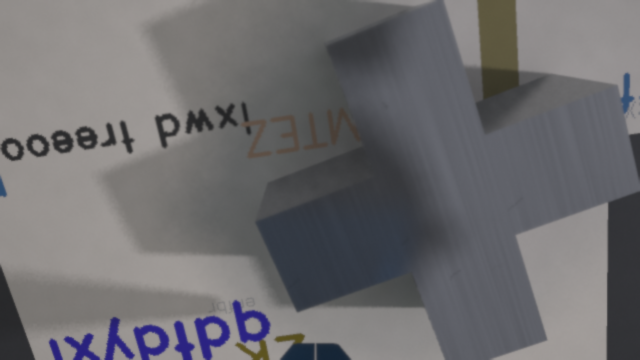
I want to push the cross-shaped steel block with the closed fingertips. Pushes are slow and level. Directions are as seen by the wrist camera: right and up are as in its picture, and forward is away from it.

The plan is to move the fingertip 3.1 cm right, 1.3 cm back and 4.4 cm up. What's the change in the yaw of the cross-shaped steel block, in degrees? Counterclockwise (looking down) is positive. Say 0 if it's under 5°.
0

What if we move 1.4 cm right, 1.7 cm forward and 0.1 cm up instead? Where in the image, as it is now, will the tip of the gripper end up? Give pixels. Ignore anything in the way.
(370, 323)
